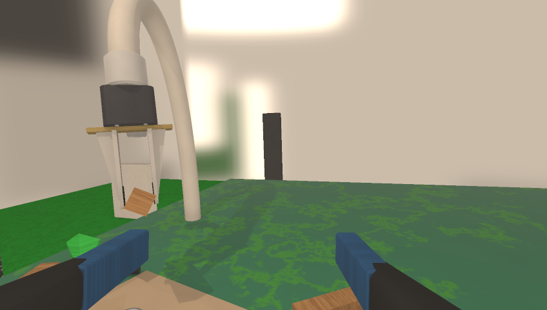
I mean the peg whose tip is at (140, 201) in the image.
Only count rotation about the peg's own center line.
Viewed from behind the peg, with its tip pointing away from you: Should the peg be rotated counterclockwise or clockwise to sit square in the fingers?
Clockwise

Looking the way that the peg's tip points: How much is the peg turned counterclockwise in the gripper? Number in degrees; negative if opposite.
31
